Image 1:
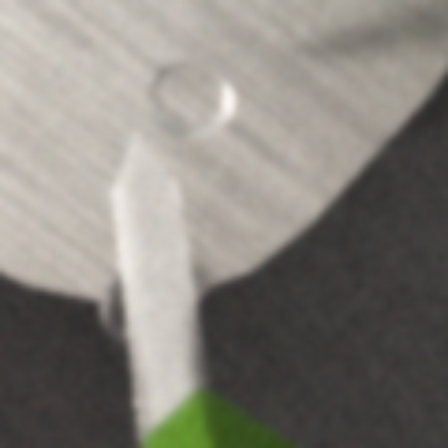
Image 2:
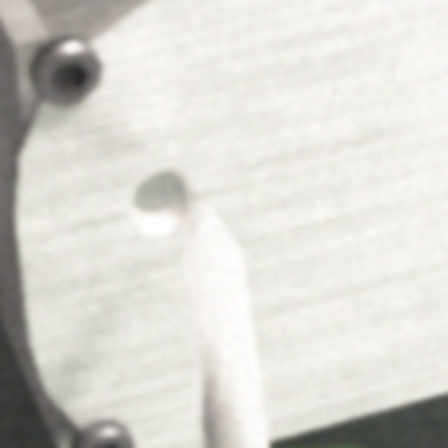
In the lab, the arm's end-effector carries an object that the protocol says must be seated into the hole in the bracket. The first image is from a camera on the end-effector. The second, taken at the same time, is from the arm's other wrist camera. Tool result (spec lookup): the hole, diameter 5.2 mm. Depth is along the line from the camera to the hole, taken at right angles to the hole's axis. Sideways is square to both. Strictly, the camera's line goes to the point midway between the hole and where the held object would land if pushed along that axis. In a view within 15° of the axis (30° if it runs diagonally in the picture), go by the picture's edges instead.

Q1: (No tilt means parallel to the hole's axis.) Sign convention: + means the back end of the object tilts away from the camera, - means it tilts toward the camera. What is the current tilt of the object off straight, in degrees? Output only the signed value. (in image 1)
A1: +7.9

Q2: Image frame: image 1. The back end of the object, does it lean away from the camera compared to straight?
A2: Yes

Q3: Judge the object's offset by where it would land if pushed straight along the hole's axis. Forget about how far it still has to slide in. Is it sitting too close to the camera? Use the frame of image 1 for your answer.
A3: No

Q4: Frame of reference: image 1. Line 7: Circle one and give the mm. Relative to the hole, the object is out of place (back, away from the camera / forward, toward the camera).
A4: Back, away from the camera, 1.4 mm

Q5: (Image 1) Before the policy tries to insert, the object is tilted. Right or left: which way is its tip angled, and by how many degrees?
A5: Left, 13.6 degrees

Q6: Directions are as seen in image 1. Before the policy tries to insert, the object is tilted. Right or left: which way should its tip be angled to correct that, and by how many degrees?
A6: Right, 13.6 degrees

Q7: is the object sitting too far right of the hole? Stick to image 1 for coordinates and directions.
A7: no
